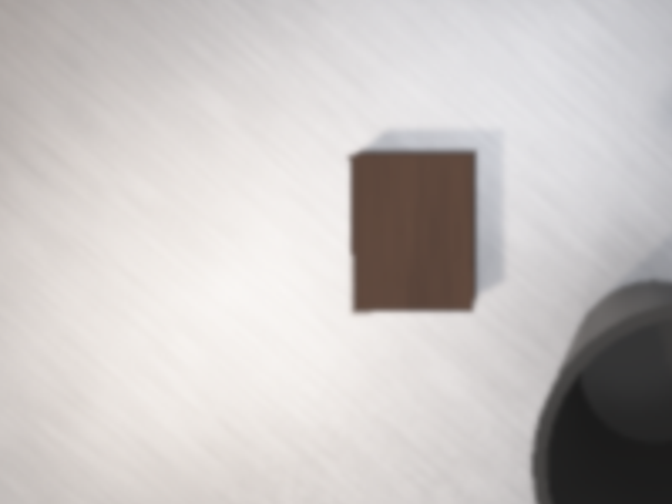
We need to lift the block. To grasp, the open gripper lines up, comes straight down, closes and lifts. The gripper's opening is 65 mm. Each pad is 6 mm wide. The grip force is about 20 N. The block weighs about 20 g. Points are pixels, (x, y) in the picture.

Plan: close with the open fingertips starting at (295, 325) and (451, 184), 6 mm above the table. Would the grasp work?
No.
